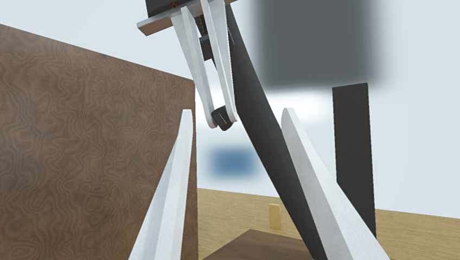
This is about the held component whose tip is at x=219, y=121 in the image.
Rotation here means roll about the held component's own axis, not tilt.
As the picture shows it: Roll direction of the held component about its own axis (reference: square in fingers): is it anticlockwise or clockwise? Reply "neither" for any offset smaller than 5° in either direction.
Anticlockwise

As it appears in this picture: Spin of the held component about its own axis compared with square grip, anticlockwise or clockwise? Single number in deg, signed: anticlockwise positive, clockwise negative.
19.8
